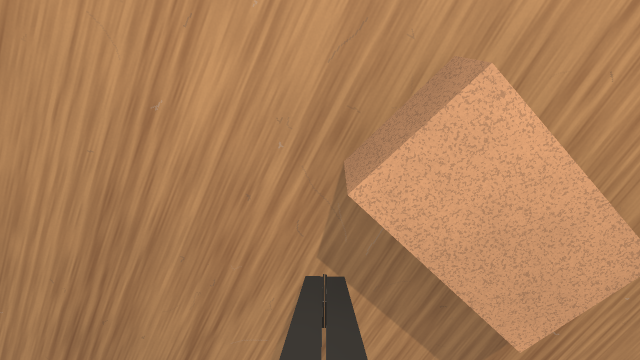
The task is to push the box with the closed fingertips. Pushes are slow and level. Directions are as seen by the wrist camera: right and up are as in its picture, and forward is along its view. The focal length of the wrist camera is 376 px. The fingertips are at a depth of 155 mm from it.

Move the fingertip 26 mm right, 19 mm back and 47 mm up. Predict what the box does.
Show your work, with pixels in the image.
The push goes from (324, 286) to (397, 171).
In the image, it goes mostly up.
The center of mass is at (488, 208). Projected to the push's height, it's at (478, 197).
The push's line passes left of the center of mass.
Pushing up, left of the center of mass, turns it clockwise.
Answer: It slides, and turns clockwise by about 25° (seen from above).
